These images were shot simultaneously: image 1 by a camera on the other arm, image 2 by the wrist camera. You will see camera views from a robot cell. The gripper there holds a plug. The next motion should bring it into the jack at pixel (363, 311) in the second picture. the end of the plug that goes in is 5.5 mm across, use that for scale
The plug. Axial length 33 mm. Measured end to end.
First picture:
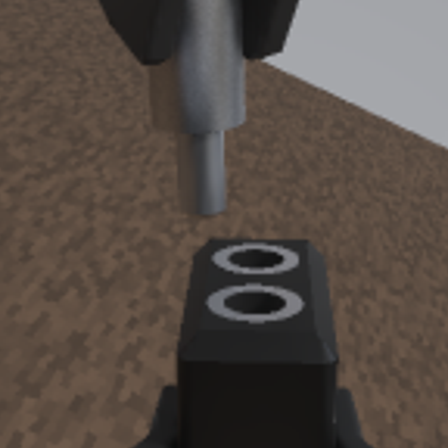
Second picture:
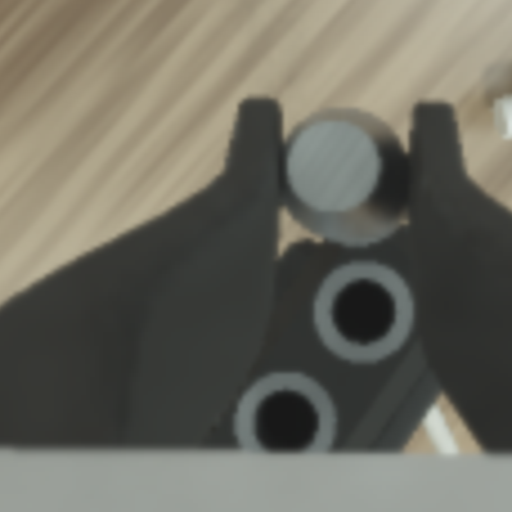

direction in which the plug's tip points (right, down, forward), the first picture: [0.03, 0.90, 0.44]
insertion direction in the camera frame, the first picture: [-0.01, 0.91, 0.41]
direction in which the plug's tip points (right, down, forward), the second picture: [0.04, 0.15, 0.99]
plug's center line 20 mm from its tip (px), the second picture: (347, 177)
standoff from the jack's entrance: 2.1 mm
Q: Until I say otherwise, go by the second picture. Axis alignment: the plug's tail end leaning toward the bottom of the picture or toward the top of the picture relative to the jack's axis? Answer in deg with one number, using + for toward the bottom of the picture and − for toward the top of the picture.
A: 0
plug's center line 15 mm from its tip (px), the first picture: (196, 85)
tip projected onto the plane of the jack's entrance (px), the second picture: (366, 193)
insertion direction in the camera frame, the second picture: [-0.01, 0.15, 0.99]
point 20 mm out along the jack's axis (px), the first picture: (259, 74)
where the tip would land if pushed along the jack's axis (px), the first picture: (203, 231)
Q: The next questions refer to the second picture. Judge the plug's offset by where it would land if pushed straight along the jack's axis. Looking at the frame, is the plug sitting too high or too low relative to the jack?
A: Too high
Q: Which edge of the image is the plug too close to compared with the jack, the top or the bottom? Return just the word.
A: top
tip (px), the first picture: (203, 214)
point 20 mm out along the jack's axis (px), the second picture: (357, 315)
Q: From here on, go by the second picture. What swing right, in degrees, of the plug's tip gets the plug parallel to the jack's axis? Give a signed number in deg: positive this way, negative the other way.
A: -3
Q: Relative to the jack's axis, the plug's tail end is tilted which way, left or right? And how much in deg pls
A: left, 3 degrees
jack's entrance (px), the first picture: (256, 259)
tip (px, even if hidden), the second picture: (365, 192)
